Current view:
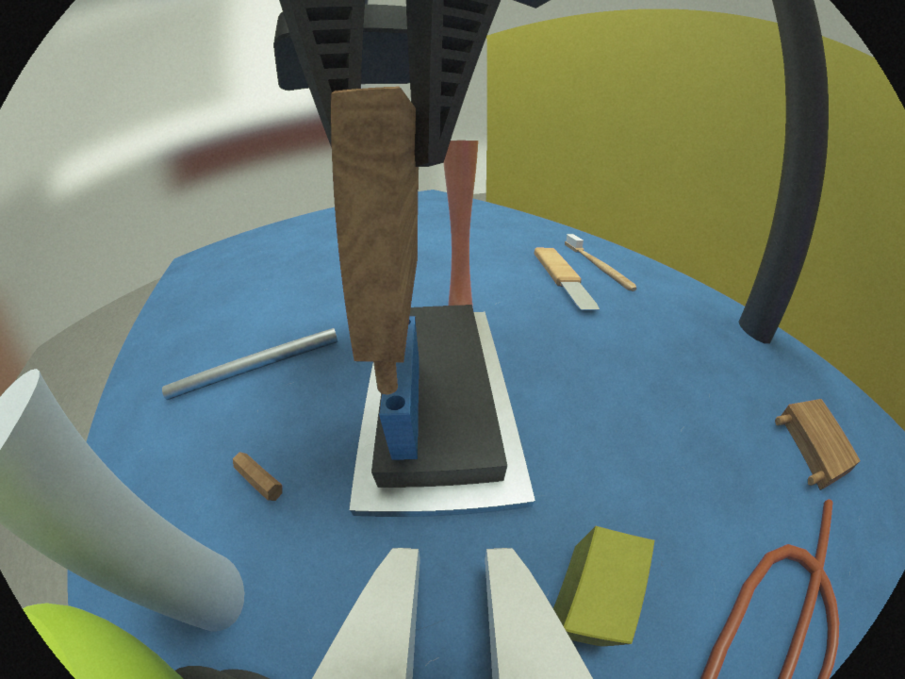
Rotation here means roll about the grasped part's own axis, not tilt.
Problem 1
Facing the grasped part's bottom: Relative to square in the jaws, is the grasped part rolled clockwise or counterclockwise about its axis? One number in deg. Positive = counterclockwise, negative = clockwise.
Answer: 22
